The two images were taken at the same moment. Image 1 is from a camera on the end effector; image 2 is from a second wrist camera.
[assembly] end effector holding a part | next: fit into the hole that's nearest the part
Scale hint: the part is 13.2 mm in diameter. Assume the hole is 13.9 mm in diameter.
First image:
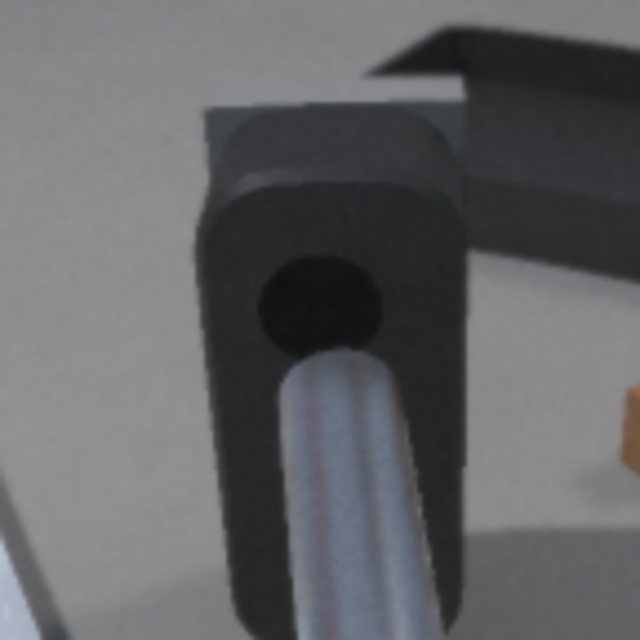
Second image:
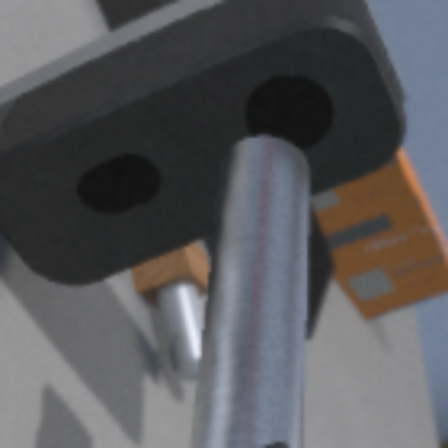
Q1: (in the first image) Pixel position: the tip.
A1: [339, 398]
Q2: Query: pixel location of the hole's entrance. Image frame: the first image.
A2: [320, 310]
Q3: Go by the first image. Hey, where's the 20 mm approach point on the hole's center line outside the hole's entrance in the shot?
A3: [313, 400]
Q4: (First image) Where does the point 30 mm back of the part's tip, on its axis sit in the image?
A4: [364, 595]
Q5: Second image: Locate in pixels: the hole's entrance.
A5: [289, 114]
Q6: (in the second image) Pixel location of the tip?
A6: [264, 171]
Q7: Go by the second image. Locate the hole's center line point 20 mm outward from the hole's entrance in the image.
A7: [297, 179]
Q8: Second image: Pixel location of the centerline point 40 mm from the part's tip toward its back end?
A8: [251, 375]
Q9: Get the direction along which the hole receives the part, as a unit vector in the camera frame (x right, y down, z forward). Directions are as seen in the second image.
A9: [0.00, -0.74, 0.68]
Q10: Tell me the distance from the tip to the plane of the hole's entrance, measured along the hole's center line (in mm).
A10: 10.5 mm
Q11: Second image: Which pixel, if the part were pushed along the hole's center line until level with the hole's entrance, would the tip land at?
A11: [262, 138]
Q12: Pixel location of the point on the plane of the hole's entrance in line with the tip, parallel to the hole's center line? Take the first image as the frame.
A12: [341, 352]
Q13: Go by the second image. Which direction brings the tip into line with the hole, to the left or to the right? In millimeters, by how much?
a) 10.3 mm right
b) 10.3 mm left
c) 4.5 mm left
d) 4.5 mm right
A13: d
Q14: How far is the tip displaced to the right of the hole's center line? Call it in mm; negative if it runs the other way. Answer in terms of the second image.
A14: -4.5
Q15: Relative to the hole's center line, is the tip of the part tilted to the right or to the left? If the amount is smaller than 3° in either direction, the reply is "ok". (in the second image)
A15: Right
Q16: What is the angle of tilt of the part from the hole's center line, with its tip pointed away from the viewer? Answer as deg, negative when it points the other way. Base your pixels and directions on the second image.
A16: -8
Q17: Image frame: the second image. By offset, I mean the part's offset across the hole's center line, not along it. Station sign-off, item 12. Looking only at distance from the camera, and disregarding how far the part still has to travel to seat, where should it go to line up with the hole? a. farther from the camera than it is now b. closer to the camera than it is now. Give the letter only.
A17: b
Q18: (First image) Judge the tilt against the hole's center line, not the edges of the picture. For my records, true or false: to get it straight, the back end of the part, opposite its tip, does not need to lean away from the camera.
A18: True
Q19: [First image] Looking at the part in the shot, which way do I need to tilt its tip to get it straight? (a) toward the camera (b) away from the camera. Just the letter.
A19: b
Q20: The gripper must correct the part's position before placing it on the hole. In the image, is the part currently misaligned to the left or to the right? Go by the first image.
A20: To the right
